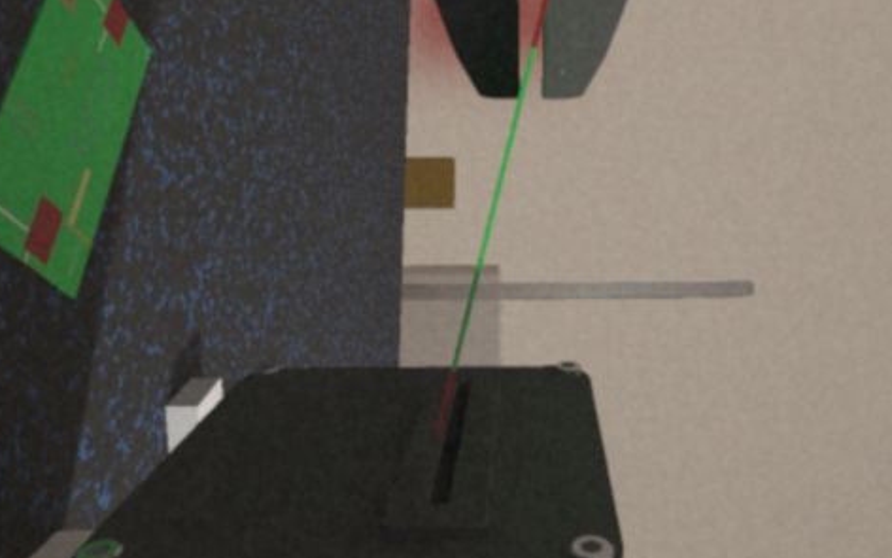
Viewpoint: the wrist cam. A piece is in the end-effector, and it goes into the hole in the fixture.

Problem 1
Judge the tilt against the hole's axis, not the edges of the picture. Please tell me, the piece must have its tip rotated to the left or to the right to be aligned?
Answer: To the right.
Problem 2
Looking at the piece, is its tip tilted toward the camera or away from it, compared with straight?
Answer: away
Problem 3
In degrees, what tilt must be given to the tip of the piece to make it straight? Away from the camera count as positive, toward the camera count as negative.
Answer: -6°
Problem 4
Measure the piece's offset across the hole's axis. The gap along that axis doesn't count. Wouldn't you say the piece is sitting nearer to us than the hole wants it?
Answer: Yes
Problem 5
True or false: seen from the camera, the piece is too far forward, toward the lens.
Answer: True
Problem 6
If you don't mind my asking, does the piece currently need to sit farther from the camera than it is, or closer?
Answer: farther
